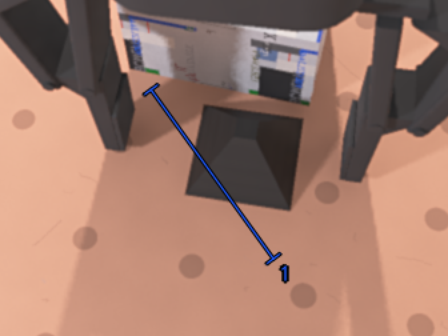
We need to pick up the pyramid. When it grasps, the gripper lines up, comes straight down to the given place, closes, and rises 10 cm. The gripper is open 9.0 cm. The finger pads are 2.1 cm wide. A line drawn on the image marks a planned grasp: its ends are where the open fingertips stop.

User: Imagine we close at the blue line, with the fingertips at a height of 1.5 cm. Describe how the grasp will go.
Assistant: It slips out of the fingers as they lift.
